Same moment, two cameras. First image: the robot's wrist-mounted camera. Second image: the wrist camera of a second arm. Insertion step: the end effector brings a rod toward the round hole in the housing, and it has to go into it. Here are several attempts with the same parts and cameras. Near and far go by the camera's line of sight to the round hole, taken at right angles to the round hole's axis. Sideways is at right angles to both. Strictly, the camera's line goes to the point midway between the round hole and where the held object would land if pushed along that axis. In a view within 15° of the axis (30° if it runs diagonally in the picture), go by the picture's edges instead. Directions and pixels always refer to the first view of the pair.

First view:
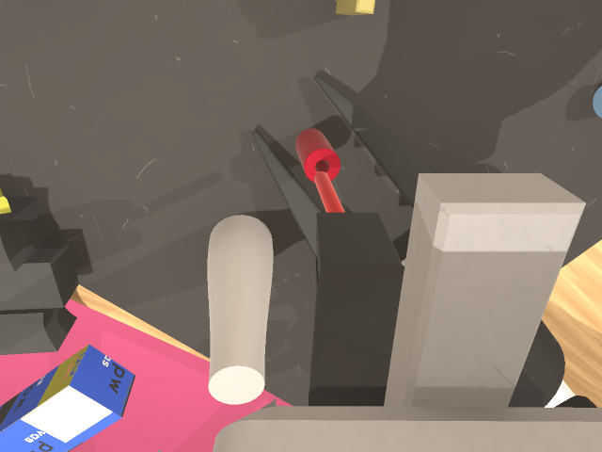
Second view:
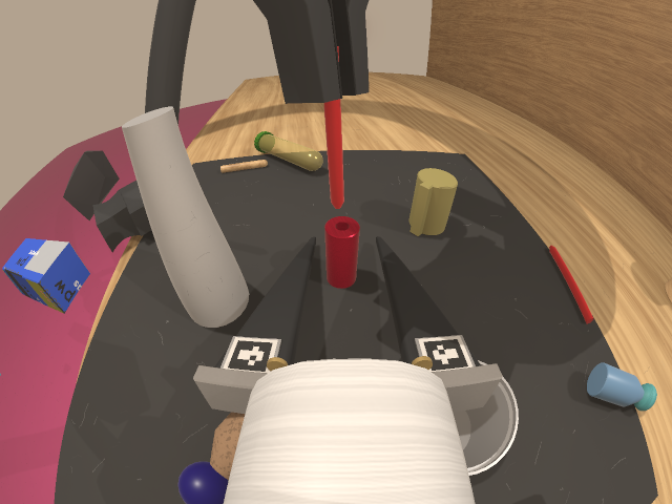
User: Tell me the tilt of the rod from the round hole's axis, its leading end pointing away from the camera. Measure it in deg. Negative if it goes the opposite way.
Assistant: -5
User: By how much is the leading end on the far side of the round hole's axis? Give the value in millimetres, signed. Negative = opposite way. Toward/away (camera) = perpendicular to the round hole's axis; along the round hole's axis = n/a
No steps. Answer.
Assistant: -1

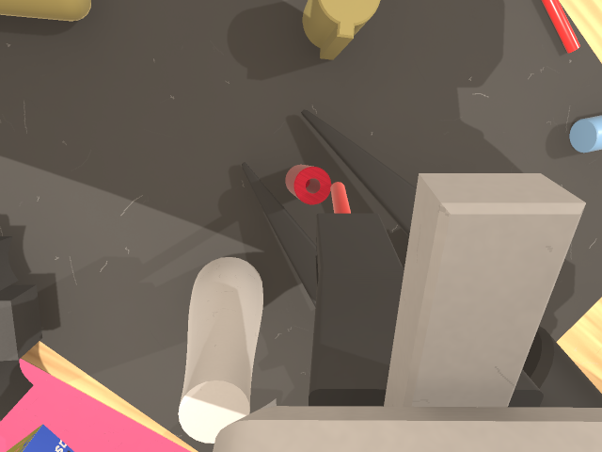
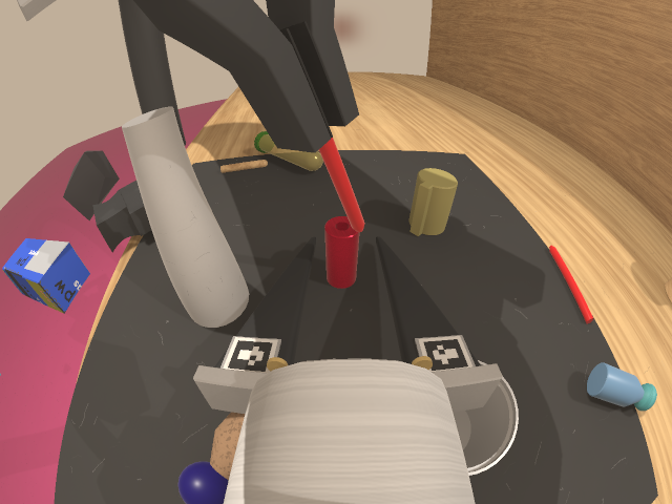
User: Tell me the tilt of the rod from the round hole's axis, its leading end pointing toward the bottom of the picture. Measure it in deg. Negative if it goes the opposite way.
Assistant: -18
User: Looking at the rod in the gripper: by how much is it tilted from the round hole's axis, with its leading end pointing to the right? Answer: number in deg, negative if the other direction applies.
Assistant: +8
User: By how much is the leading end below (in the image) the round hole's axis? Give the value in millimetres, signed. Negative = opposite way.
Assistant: 0

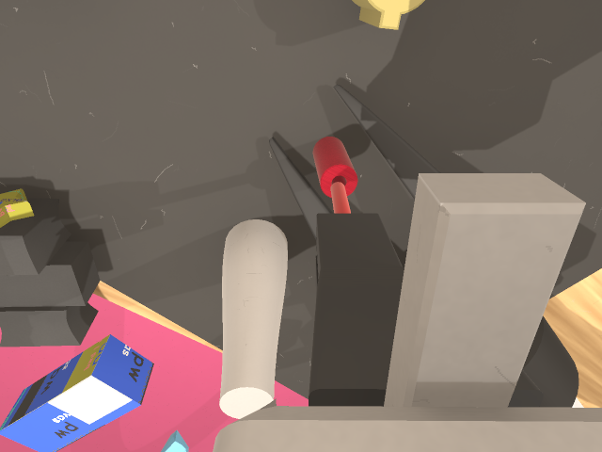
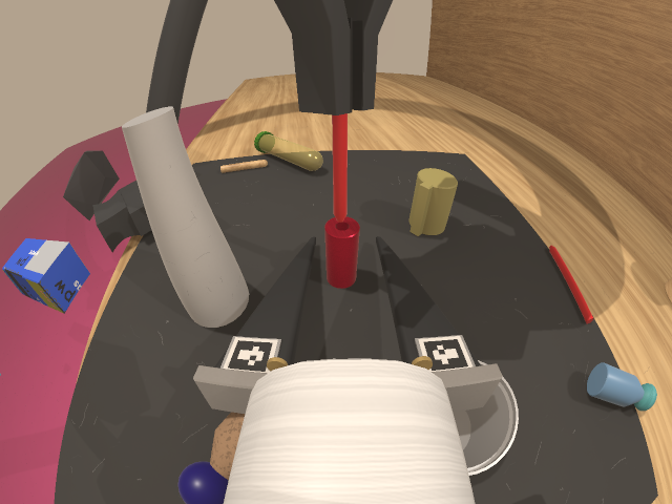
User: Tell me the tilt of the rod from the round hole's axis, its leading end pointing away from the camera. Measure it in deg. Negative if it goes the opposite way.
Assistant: +5
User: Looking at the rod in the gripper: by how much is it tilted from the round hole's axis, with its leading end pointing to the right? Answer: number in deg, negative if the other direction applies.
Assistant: +3
